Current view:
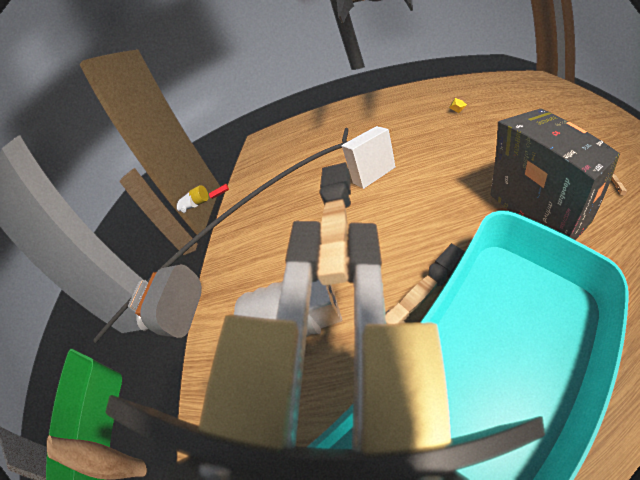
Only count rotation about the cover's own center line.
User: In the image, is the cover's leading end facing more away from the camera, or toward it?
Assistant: Away

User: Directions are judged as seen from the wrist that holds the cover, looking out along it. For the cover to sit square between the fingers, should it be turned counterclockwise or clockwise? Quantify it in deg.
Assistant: 17.4° clockwise

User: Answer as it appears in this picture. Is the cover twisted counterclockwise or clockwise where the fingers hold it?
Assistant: Counterclockwise
